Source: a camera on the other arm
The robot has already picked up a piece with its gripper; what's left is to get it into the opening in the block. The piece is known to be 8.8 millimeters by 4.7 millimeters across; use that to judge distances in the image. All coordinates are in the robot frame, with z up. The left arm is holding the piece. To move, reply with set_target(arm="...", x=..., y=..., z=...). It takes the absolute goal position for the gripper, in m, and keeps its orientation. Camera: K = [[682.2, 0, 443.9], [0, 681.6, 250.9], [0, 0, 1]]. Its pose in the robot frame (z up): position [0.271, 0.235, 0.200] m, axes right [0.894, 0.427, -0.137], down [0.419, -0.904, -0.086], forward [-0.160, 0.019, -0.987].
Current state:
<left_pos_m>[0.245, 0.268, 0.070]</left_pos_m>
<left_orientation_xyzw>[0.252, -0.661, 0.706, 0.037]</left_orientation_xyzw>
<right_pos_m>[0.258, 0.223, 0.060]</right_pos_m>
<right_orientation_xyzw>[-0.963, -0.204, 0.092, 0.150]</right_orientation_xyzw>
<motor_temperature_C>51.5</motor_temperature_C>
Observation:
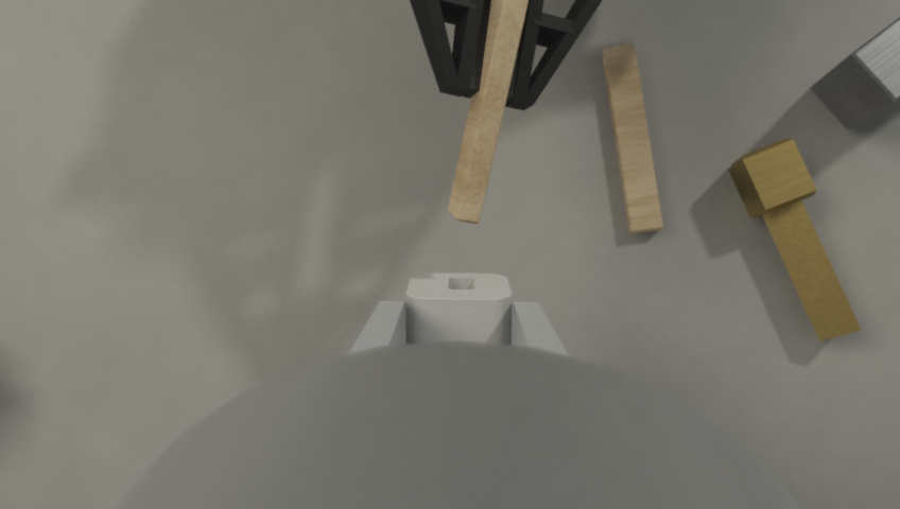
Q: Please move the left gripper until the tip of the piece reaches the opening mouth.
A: set_target(arm="left", x=0.250, y=0.256, z=0.065)
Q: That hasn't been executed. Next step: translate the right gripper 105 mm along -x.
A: set_target(arm="right", x=0.153, y=0.223, z=0.060)
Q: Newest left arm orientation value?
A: [0.252, -0.661, 0.706, 0.037]
